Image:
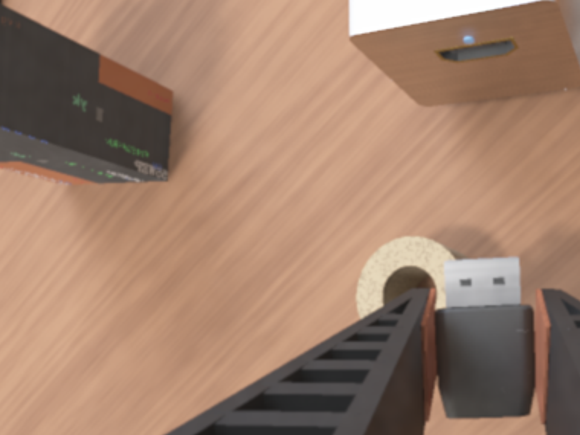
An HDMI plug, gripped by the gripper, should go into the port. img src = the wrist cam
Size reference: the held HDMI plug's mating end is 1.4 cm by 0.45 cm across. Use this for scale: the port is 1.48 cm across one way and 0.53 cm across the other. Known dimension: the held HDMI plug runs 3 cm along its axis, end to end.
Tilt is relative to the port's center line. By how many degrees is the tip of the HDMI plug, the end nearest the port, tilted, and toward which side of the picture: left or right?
3° to the left
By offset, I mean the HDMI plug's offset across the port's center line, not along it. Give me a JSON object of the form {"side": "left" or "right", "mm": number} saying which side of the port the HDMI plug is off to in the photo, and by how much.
{"side": "right", "mm": 1.1}
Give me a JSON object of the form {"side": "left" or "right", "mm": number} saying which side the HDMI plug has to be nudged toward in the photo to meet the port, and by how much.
{"side": "left", "mm": 1.1}
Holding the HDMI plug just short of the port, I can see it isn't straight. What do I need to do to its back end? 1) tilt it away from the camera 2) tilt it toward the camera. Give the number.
2
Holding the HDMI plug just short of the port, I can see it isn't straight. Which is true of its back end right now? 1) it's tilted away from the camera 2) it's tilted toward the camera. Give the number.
1
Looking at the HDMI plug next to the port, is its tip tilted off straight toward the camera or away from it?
Its tip is tilted off toward the camera.
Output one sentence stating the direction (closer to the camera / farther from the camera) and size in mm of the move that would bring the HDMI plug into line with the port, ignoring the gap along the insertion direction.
Move it 3.5 mm farther from the camera.
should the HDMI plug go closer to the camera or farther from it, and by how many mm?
farther from the camera, 3.5 mm
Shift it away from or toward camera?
Away
